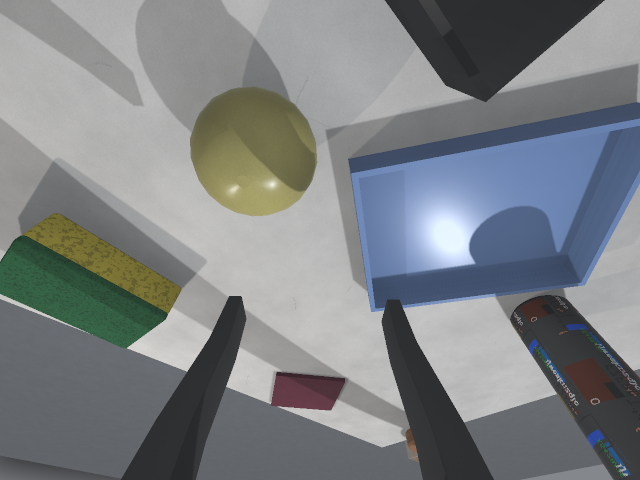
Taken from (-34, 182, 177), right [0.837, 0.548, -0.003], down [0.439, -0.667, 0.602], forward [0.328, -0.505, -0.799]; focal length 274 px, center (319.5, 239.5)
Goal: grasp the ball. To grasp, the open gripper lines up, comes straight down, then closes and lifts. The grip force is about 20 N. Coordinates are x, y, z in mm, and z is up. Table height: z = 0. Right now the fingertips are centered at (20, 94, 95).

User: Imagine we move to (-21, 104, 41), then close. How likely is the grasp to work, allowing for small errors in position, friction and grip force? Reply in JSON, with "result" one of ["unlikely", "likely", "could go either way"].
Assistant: {"result": "could go either way"}

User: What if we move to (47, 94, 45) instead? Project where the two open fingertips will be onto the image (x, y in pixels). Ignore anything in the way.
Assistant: (300, 260) and (400, 262)

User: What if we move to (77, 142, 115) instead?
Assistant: (420, 336) and (587, 339)
